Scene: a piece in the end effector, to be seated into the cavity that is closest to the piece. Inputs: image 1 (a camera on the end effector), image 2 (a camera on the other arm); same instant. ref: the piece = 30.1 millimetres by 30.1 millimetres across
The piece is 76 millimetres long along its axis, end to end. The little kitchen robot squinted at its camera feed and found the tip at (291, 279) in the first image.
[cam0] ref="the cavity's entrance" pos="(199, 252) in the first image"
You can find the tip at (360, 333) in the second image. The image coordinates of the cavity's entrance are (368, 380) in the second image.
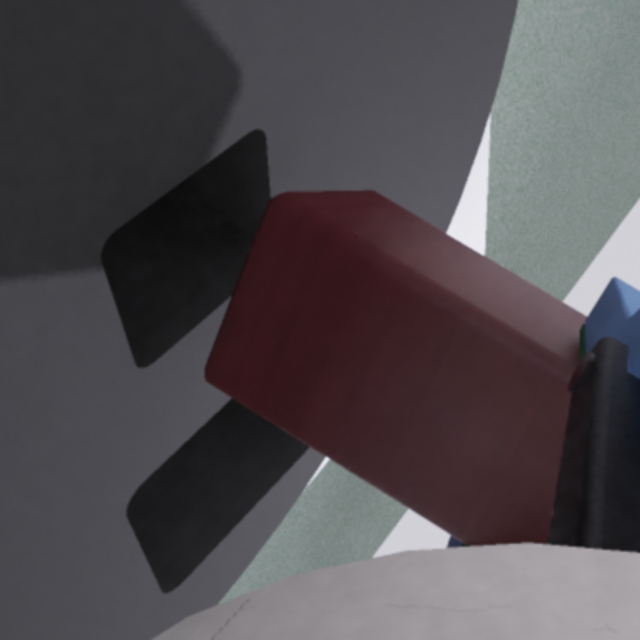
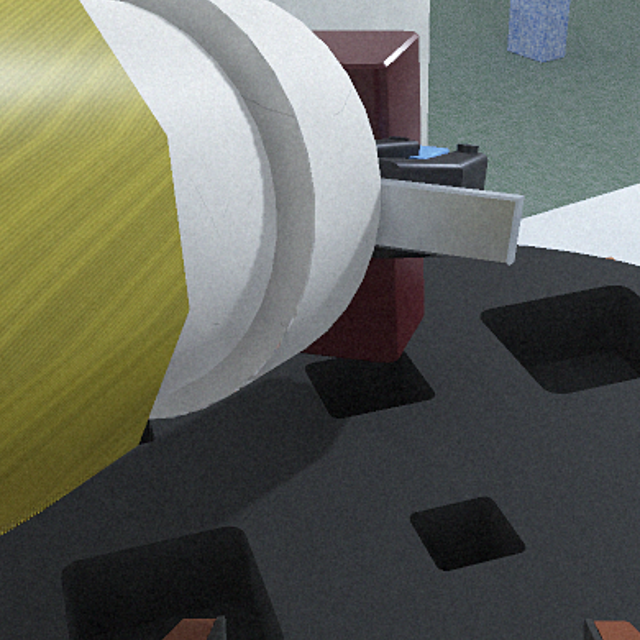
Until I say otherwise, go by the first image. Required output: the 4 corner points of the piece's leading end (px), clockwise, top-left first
(270, 194), (372, 192), (308, 343), (200, 378)
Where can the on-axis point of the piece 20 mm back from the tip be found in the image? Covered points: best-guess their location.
(403, 346)
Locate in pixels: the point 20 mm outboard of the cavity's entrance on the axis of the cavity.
(308, 324)
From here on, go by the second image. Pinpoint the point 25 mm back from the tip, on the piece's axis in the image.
(355, 249)
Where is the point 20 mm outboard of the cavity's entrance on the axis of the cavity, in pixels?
(366, 318)
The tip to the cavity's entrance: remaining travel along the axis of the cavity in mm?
13.2 mm
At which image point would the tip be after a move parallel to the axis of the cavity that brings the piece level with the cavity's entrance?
(361, 373)
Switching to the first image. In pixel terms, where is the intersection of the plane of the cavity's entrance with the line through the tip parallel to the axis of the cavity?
(221, 233)
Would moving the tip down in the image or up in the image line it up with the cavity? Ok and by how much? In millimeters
Down, 4.2 mm
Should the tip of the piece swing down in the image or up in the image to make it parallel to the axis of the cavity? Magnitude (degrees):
Up, 1.9 deg
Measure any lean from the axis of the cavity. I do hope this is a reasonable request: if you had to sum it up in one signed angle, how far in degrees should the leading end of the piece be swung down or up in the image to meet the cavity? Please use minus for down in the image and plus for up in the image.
+1.9°
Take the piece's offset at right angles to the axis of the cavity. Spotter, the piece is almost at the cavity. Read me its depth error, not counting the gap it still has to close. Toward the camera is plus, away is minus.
-1.9 mm
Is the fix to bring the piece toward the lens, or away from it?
Toward the lens, 1.9 mm.
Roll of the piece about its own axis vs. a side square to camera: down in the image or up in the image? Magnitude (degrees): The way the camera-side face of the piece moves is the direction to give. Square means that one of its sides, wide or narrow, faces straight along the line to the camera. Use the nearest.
Down, 21.8 deg
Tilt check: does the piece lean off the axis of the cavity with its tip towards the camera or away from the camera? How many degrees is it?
Away, 0.6 deg
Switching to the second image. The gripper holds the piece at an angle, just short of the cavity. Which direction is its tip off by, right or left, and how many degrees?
Right, 1.8 degrees
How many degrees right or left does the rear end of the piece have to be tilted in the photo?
1.8° right.
